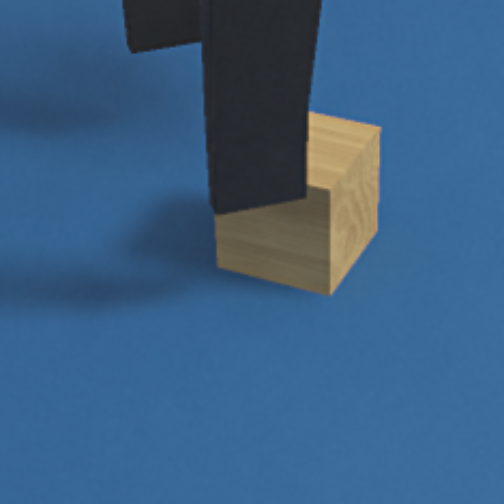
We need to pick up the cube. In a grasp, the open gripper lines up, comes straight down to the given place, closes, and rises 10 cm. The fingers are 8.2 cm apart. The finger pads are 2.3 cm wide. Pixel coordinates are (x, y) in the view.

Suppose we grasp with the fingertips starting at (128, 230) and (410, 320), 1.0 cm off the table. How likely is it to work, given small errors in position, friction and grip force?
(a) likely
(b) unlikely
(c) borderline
c
